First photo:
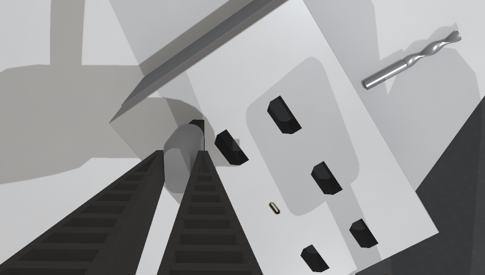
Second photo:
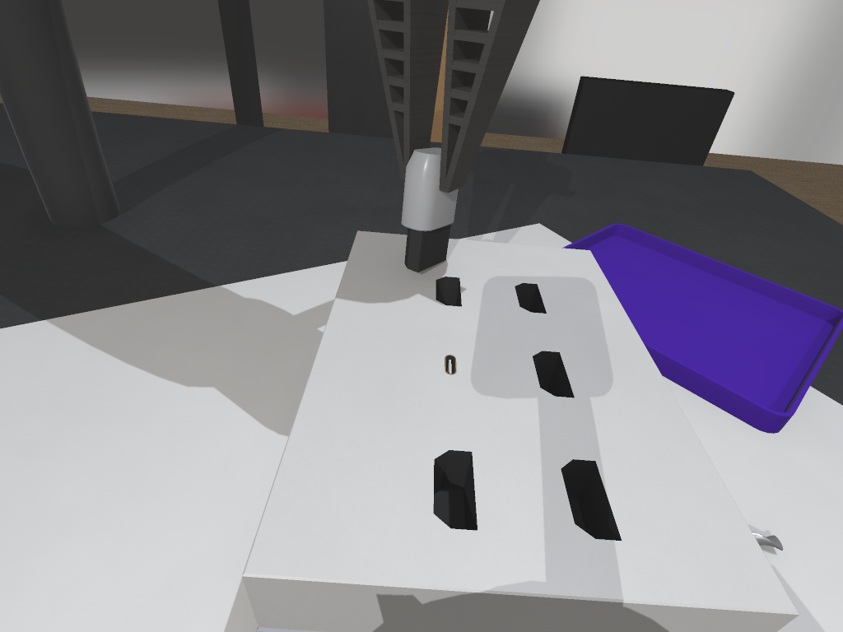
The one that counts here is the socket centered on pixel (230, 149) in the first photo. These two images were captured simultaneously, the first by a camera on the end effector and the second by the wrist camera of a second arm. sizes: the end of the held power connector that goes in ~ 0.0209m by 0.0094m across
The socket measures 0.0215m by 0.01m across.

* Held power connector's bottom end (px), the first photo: (195, 139)
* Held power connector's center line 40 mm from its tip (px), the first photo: (180, 166)
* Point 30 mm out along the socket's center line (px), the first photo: (228, 177)
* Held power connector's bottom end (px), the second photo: (423, 263)
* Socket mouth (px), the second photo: (448, 290)
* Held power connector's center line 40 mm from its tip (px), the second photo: (434, 166)
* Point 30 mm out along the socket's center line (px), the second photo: (457, 221)
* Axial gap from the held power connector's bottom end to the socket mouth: 2.6 mm
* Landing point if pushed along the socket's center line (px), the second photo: (423, 268)
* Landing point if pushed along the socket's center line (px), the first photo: (196, 137)
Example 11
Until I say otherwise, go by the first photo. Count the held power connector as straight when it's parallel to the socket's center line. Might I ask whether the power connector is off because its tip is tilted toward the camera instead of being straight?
No
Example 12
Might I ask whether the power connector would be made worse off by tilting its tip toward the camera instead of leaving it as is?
No
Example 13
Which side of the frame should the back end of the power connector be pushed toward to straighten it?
Right
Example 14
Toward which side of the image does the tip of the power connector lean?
Right
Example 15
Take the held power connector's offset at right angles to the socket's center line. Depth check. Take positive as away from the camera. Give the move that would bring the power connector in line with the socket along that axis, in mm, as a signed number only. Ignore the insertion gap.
+4.2
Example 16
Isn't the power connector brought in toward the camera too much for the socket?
Yes
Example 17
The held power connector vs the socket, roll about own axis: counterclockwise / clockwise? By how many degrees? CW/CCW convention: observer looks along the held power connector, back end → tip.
Clockwise, 34°
